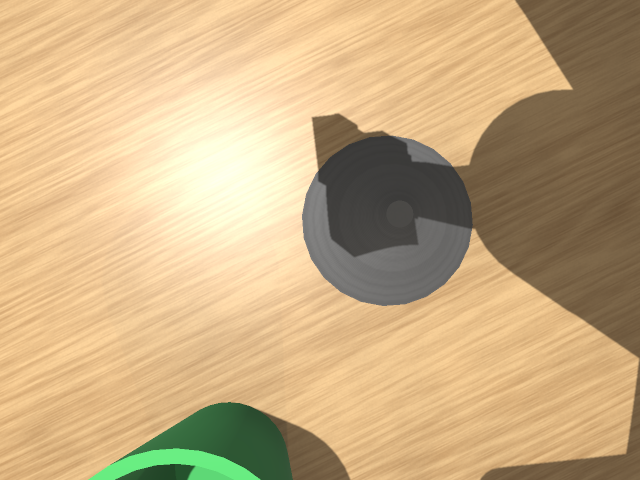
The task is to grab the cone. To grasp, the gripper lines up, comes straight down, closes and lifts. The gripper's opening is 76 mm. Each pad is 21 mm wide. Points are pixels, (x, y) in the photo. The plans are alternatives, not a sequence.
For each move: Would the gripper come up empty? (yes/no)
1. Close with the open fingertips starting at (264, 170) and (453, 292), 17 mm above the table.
yes
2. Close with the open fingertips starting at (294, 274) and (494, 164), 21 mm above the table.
yes
